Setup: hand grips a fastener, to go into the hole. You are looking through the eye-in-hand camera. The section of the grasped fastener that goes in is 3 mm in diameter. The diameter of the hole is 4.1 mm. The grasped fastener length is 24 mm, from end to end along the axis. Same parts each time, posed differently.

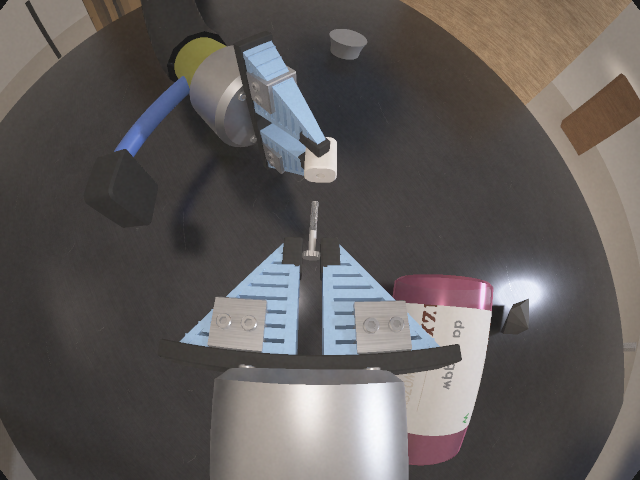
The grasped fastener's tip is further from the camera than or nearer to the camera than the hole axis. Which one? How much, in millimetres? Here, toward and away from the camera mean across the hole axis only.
Nearer, 2.2 mm

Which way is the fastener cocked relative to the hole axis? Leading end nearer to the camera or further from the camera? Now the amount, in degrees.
Further, 1°

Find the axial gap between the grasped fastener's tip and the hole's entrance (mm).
14.7 mm

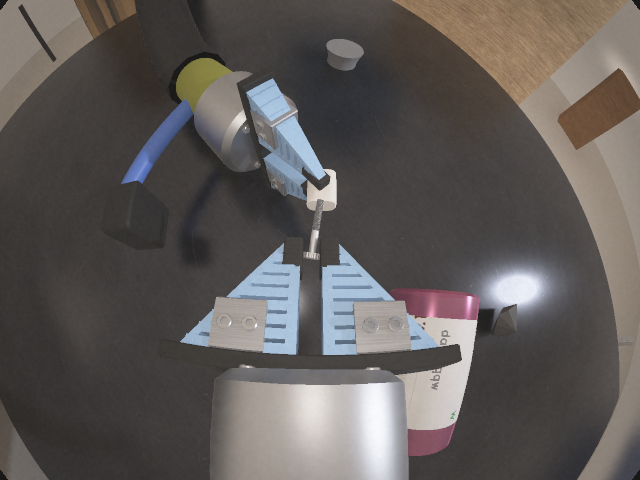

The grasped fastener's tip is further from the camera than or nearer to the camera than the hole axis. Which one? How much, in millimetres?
Nearer, 22.3 mm

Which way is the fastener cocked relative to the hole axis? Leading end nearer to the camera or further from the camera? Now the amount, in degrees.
Nearer, 7°

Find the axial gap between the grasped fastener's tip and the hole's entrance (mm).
7.4 mm
